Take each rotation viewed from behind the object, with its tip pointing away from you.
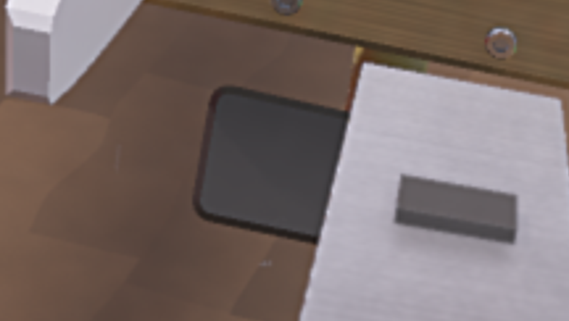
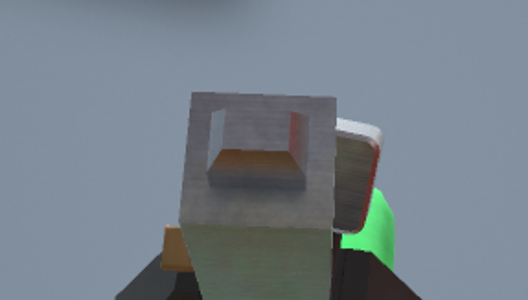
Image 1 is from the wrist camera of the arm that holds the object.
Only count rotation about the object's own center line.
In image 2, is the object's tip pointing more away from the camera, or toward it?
toward
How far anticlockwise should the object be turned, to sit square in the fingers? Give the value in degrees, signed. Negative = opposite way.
+6
